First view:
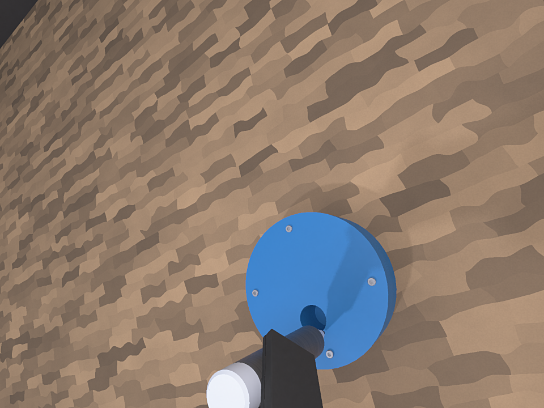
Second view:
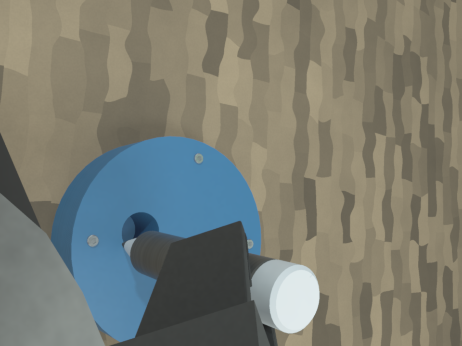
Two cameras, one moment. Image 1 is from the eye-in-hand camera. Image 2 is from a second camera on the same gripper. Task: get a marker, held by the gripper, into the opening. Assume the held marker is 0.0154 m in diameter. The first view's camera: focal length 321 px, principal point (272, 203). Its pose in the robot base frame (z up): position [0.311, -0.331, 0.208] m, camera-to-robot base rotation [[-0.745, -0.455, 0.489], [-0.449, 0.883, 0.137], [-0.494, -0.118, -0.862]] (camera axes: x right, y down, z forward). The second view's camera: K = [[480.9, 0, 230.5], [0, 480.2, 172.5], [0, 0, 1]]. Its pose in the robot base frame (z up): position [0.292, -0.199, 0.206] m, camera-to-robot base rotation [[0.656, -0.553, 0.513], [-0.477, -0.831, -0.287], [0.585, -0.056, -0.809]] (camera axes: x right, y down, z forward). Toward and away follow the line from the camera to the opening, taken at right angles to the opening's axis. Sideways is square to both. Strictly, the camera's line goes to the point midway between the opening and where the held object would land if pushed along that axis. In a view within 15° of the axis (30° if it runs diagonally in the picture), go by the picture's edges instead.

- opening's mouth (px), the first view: (312, 319)
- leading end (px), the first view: (323, 332)
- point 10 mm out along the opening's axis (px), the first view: (305, 322)
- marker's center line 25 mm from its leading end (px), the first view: (308, 342)
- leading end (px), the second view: (123, 244)
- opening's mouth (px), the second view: (140, 232)
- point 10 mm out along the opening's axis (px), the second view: (152, 233)
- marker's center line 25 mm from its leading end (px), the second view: (152, 253)
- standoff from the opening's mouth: 0.0019 m
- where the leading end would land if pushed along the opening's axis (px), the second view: (121, 243)
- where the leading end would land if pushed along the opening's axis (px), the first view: (324, 331)

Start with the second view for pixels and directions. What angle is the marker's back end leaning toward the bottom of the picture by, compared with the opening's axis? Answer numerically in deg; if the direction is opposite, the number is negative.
4

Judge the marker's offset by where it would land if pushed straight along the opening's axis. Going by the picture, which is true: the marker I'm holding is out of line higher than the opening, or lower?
lower

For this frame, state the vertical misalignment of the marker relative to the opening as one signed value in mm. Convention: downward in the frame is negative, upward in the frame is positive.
-5.4 mm

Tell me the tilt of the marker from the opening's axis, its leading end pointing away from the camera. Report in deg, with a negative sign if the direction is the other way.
-1

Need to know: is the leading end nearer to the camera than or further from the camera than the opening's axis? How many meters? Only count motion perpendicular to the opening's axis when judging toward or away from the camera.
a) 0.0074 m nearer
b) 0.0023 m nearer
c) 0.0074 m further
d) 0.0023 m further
a

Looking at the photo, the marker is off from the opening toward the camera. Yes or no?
Yes
